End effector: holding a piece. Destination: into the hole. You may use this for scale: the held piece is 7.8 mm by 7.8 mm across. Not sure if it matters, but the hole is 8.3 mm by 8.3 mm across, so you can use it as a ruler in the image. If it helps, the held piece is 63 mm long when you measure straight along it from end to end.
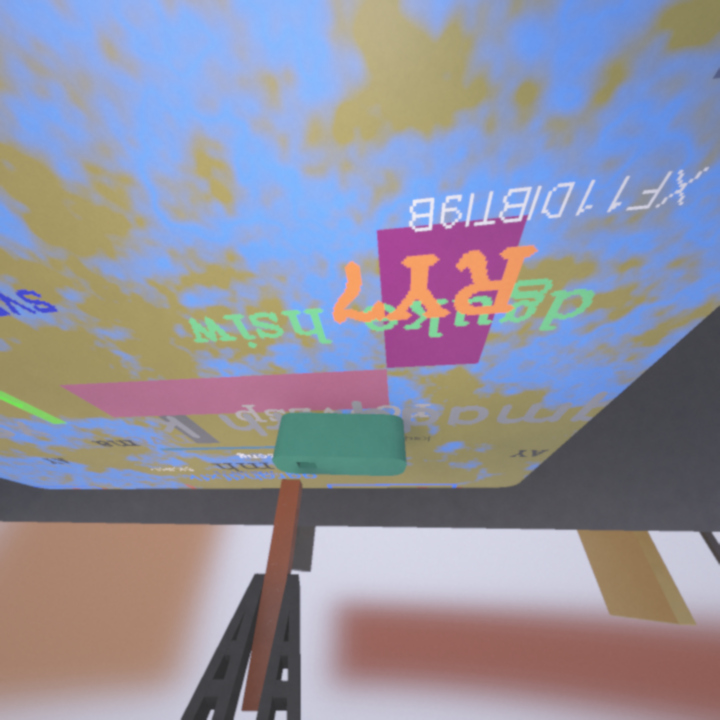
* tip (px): (292, 481)
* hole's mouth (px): (307, 465)
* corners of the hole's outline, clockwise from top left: (296, 461), (315, 462), (317, 468), (299, 468)
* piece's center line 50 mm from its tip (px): (267, 643)
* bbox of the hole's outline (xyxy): [296, 461, 317, 468]
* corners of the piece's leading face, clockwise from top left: (281, 478), (300, 479), (302, 484), (285, 484)
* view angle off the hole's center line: 72.5°
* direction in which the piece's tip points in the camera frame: [0.01, -0.78, 0.62]
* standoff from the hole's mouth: 6.5 mm
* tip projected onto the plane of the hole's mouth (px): (295, 466)
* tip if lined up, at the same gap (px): (304, 480)

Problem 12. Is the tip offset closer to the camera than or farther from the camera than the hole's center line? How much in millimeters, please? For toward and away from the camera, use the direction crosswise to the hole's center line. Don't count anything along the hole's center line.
farther, 3.1 mm
